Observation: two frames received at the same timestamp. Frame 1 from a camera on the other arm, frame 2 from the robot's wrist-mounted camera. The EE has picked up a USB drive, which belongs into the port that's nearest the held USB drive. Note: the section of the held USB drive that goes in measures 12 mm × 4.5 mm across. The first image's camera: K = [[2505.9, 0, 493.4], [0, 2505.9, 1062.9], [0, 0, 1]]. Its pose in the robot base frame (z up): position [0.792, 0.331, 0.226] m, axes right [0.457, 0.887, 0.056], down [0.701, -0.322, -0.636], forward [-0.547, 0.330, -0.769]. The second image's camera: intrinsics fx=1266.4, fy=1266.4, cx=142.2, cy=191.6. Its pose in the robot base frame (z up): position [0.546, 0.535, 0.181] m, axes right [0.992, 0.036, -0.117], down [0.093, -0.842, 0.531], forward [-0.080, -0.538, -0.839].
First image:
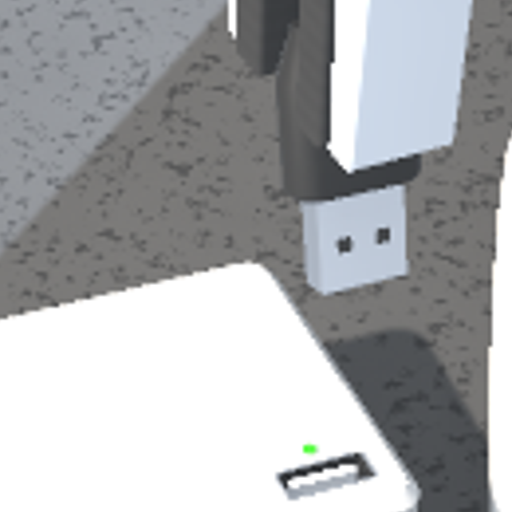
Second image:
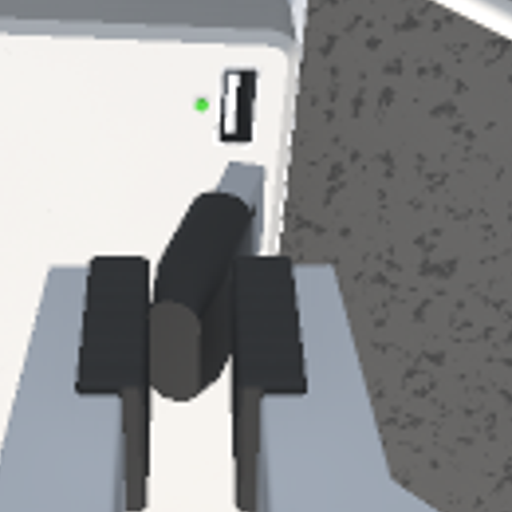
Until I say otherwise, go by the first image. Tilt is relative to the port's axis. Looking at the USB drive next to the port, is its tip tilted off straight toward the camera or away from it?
Its tip is tilted off toward the camera.

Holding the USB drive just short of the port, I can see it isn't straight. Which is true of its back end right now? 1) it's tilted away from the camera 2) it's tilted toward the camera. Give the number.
1

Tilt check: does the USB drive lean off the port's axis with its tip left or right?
Right

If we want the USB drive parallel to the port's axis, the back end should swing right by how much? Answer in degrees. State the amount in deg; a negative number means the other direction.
+6

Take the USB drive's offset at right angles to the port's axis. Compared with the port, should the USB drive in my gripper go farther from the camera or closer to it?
It should go closer to the camera.

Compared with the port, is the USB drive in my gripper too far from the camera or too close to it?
It's too far from the camera.
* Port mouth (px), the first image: (325,475)
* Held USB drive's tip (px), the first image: (357,279)
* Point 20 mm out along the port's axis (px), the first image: (332,355)
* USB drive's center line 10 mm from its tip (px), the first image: (353,199)
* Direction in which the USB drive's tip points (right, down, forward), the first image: [0.01, 0.77, 0.64]
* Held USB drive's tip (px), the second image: (246,204)
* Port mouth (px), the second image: (237,106)
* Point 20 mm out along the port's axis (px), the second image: (242,178)
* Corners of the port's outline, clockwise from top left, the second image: (223,67), (257,69), (250,143), (218,142)
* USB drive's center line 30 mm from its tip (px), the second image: (177,345)
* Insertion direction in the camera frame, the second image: [0.03, -0.54, 0.84]
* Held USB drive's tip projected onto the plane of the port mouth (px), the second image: (238,88)
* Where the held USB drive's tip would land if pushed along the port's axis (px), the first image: (345,469)

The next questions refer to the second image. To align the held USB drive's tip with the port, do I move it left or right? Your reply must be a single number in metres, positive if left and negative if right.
0.000

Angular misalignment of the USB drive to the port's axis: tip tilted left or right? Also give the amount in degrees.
Right, 16°
